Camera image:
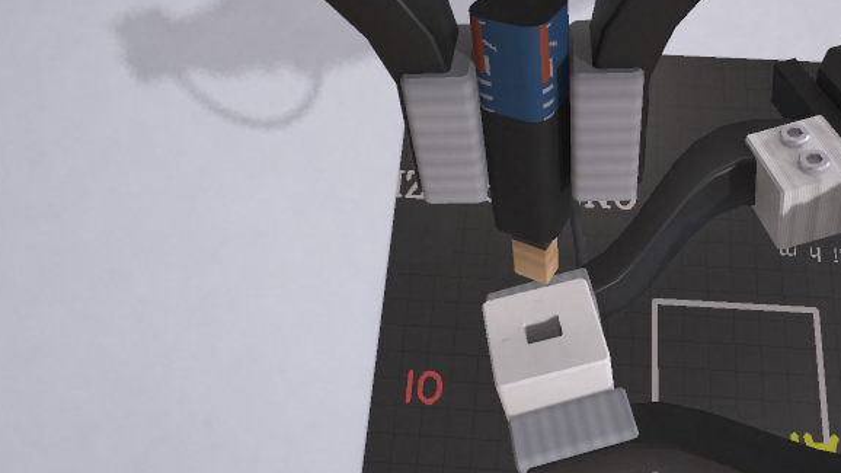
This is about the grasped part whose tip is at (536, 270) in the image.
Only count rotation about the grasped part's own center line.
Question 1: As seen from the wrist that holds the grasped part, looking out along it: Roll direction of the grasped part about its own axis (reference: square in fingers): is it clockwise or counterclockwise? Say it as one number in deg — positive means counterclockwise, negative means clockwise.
-26

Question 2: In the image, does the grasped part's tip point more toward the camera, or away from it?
away
